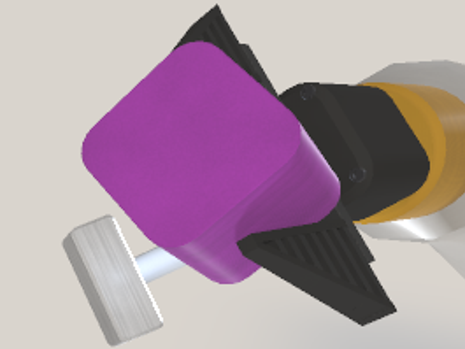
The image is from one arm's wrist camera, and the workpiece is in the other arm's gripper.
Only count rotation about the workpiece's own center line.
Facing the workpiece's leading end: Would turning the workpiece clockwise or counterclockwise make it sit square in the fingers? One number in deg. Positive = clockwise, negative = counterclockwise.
+15
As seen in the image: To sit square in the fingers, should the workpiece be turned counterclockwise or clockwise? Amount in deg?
15 deg clockwise
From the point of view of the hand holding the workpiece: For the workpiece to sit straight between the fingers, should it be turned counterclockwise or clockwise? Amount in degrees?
15 deg counterclockwise
